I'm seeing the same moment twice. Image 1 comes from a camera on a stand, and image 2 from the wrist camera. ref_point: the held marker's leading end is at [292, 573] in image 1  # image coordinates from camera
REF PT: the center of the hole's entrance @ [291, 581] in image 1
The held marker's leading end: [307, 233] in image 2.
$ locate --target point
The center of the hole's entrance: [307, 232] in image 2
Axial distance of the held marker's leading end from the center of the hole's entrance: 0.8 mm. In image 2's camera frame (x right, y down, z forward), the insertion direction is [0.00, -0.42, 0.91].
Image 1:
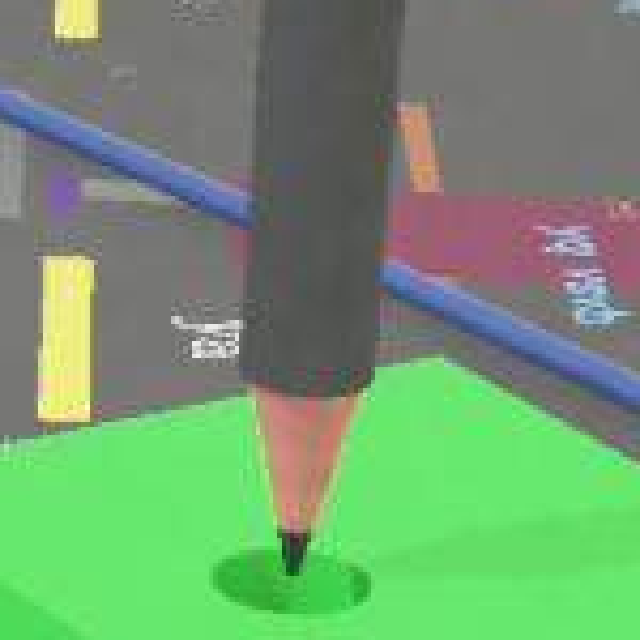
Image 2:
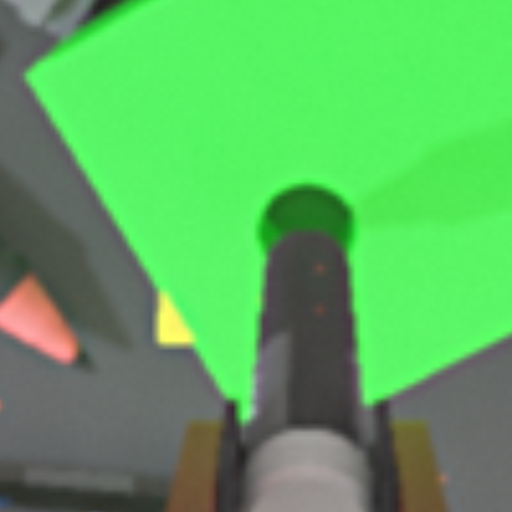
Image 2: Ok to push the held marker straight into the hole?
Yes. It's lined up and straight, so slide it straight in.
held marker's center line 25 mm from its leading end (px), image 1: [309, 335]
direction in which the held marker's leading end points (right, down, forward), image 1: [-0.09, 0.89, 0.45]
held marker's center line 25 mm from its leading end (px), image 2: [307, 282]
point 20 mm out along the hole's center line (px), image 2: [307, 270]
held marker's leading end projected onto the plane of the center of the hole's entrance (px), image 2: [307, 232]
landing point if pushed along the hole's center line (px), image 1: [291, 581]
